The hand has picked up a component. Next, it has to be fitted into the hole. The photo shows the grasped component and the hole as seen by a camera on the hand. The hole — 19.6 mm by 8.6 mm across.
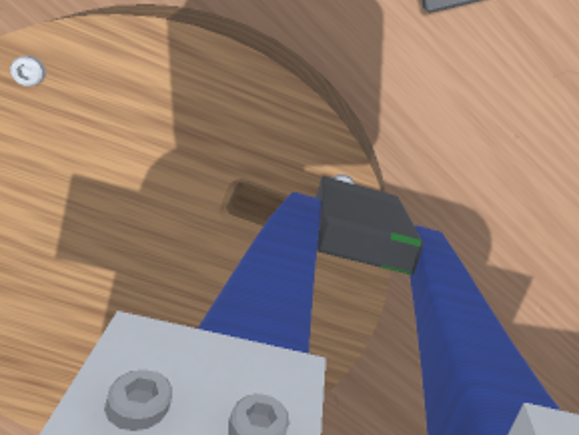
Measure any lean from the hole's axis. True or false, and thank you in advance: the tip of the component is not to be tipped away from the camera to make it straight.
True
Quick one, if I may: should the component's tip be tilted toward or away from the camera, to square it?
Toward
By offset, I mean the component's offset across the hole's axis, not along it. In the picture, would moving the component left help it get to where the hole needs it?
Yes
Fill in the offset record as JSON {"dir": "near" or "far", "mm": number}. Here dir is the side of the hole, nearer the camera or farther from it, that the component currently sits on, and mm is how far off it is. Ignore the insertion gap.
{"dir": "near", "mm": 7.5}
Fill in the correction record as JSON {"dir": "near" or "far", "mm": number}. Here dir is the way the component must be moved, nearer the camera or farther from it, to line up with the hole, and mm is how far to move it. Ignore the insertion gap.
{"dir": "far", "mm": 7.5}
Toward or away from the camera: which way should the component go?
Away from the camera
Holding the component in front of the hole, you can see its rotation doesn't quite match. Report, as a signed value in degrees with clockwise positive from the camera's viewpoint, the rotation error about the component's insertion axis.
-5.3 degrees
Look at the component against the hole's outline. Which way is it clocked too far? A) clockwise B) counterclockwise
B
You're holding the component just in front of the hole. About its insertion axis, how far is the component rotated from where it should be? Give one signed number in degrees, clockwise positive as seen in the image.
-5.3°
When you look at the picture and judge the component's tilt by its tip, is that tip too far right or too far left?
The tip is too far left.
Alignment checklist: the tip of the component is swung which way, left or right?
left
